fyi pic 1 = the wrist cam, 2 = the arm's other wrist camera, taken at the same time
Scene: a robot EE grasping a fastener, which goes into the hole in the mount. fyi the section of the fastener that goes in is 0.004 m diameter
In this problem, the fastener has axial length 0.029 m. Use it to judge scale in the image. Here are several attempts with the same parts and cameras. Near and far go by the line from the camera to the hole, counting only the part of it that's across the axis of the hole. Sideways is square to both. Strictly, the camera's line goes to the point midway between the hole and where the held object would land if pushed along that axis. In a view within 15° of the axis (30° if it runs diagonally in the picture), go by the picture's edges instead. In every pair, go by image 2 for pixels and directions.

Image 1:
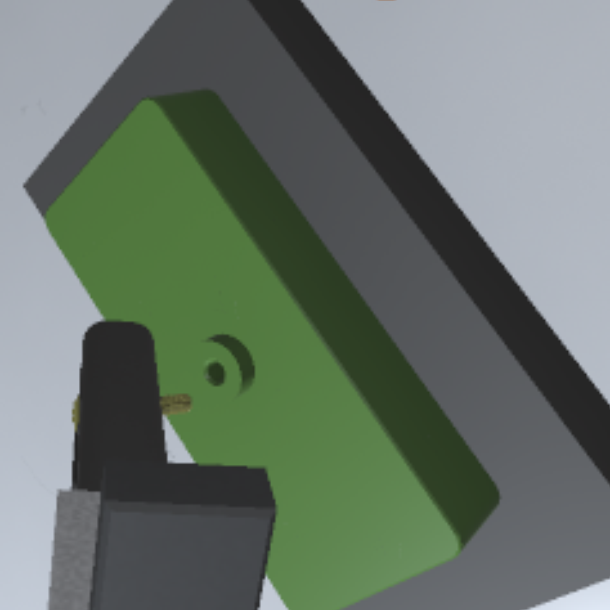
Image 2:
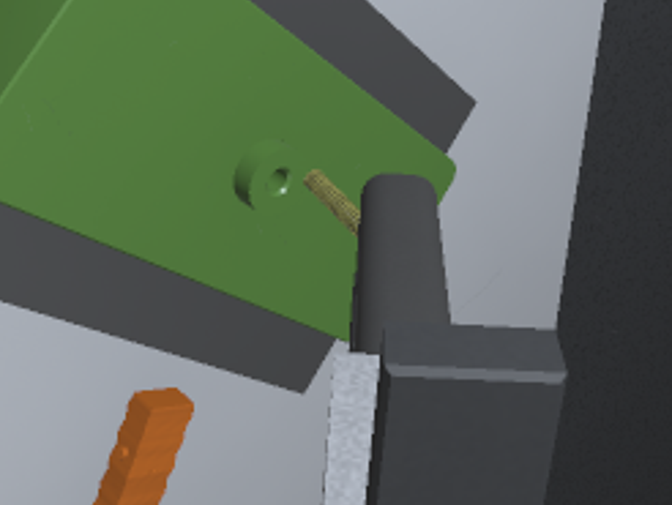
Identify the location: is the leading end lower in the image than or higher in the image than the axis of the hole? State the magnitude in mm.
higher, 3.8 mm

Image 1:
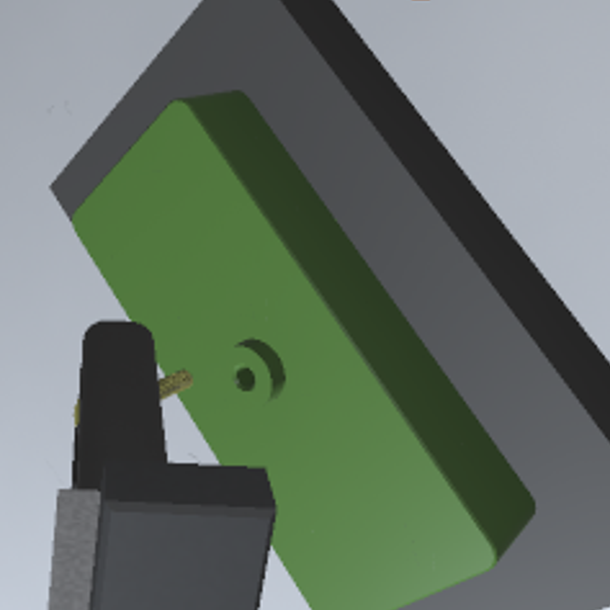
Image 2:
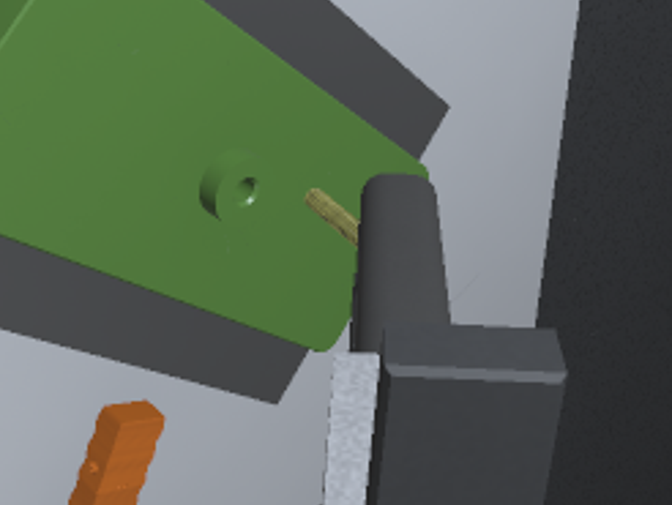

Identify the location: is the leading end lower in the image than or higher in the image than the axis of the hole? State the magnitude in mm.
higher, 5.5 mm

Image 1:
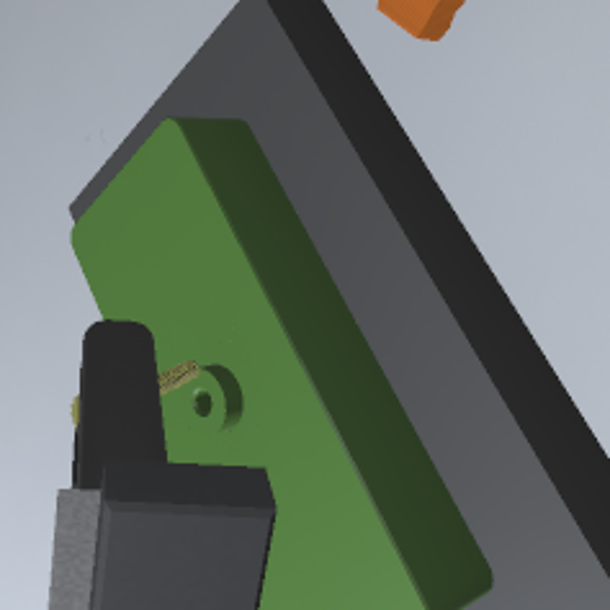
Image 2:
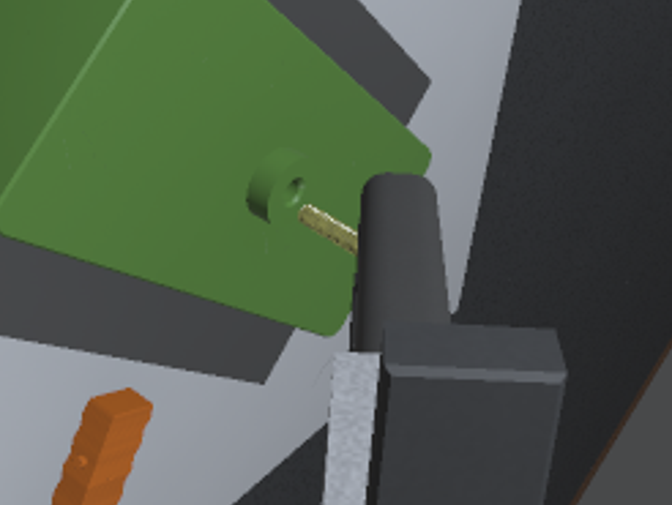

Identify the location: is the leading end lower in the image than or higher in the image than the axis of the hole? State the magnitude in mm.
lower, 2.3 mm

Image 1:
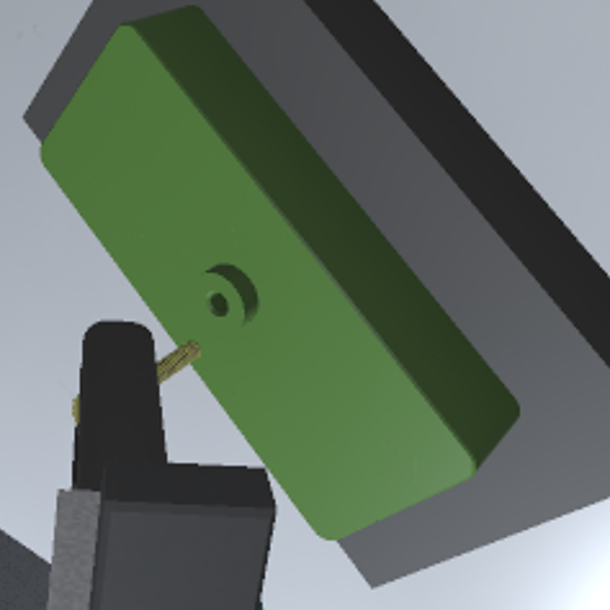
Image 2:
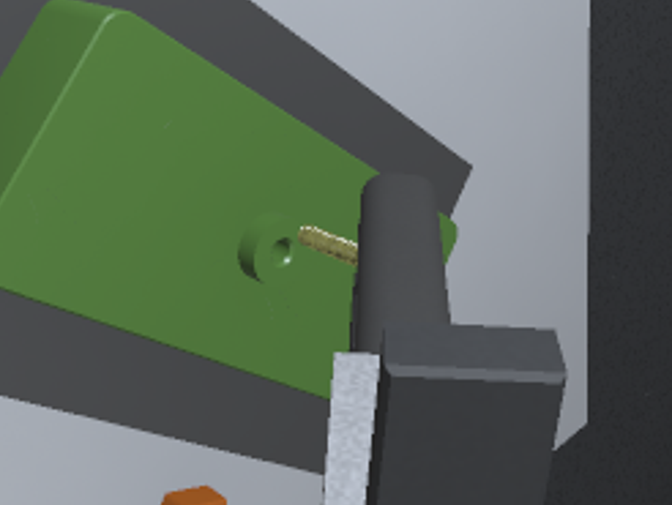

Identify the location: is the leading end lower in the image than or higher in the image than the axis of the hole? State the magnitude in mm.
higher, 4.8 mm

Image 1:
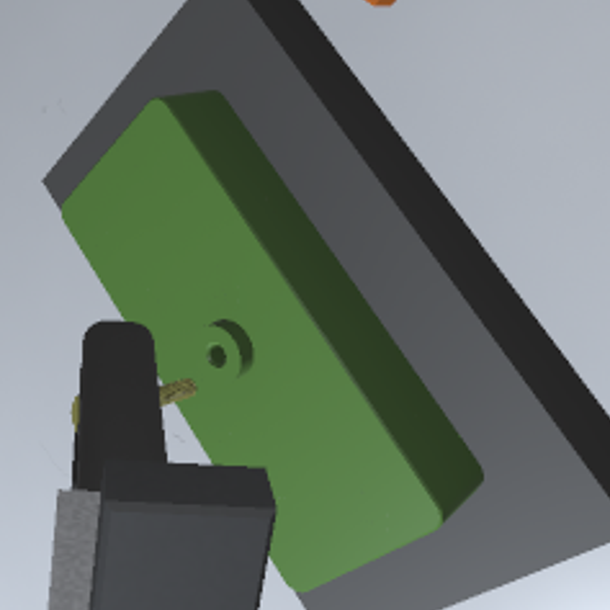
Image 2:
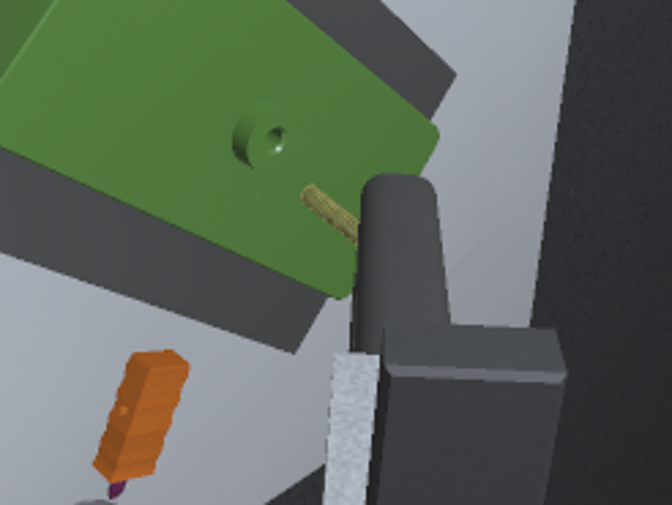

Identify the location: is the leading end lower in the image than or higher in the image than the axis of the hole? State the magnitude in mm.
lower, 5.7 mm

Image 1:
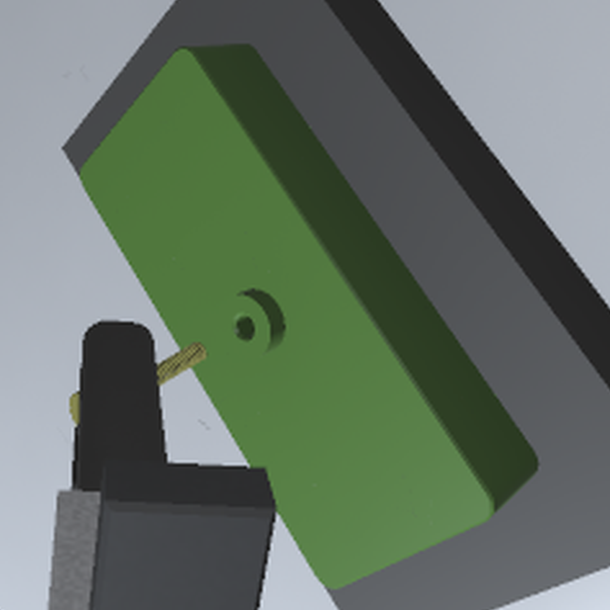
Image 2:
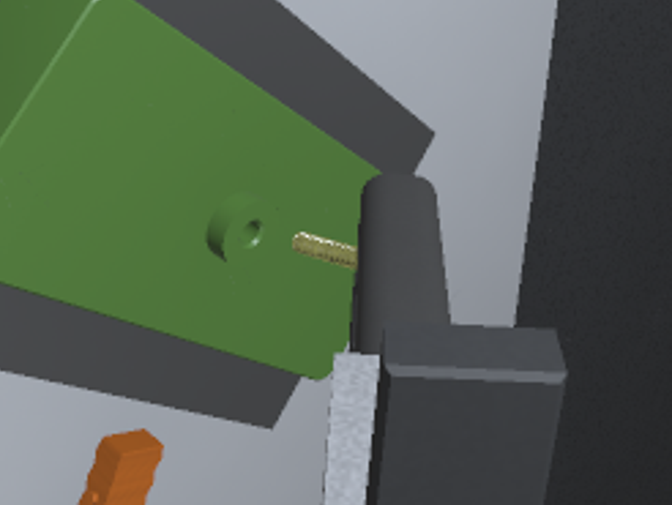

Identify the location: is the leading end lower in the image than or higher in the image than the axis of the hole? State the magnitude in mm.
higher, 3.2 mm
